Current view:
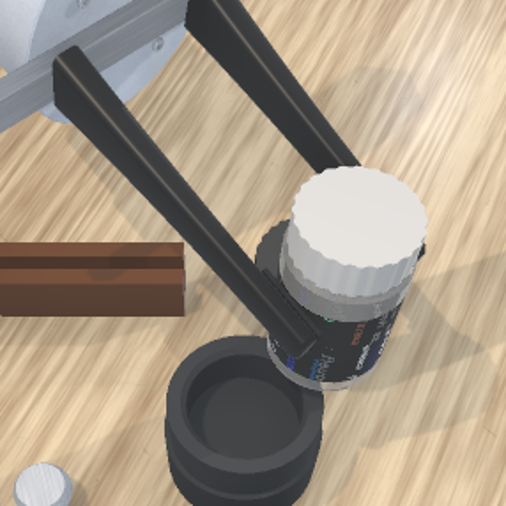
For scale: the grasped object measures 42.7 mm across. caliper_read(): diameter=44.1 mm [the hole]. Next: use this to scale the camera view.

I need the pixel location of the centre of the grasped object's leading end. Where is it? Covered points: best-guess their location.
(322, 346)
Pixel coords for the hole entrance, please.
(245, 401)
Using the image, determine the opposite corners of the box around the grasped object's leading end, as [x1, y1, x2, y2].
[271, 305, 373, 389]
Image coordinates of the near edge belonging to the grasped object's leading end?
(317, 388)
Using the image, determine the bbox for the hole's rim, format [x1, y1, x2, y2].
[185, 351, 304, 454]
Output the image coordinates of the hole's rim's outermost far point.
(253, 351)
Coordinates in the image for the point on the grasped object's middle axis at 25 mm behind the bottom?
(335, 300)
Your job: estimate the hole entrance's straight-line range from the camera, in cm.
27.0 cm
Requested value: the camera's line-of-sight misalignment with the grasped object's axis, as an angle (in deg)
39
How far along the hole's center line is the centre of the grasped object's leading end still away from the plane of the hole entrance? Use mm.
4.0 mm
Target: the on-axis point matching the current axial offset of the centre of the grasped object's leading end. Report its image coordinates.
(245, 395)
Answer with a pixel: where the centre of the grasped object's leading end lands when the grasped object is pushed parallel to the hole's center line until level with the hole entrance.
(321, 352)
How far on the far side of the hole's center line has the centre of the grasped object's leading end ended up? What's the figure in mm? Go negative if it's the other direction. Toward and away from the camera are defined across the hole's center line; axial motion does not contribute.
25.8
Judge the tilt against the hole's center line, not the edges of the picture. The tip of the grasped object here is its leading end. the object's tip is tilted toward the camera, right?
yes
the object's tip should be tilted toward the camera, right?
no
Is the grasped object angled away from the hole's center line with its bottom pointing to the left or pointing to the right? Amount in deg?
2 degrees left
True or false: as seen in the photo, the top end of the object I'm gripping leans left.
False
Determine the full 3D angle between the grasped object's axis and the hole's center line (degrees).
3
